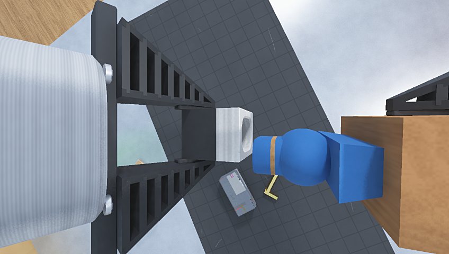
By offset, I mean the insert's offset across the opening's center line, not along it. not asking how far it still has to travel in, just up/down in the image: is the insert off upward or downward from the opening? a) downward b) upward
a
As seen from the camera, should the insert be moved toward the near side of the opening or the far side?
far
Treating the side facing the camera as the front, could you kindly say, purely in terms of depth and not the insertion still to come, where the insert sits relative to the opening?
In front of it
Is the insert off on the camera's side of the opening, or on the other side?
the camera's side
